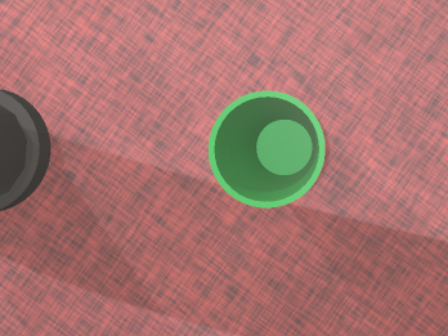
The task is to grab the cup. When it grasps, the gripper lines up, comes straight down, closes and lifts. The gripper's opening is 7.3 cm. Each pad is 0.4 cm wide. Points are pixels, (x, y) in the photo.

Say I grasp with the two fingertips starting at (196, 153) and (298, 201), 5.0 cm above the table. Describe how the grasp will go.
A finger catches its edge, and pushes it aside.
